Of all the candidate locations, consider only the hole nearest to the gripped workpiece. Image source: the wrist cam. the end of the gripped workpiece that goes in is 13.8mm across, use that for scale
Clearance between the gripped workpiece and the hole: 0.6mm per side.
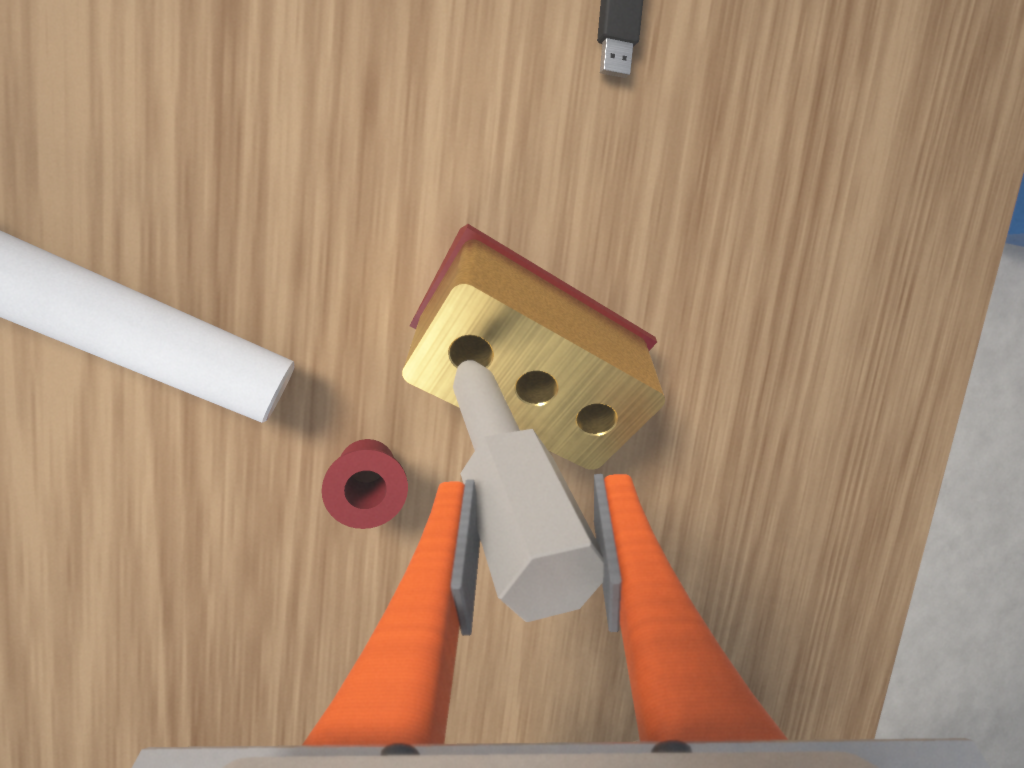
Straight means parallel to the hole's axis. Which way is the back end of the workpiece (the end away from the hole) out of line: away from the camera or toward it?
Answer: Toward it
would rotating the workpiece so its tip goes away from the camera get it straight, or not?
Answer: no
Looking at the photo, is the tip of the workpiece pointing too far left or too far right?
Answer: It's pointing too far left.
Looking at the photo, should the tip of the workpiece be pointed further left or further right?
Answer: It should be pointed further right.
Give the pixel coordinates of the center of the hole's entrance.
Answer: (470, 354)
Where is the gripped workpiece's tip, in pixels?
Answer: (468, 371)
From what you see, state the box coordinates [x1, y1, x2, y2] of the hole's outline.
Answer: [449, 336, 492, 371]
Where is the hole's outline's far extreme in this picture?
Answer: (468, 371)
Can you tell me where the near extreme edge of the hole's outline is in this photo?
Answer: (473, 336)
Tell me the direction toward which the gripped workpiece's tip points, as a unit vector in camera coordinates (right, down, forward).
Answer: [-0.28, -0.54, 0.80]
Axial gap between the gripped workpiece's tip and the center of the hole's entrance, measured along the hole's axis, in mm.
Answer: 10.0 mm
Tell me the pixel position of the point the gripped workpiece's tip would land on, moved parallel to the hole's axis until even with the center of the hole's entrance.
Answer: (471, 354)
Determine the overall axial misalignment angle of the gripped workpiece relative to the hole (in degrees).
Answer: 17 degrees
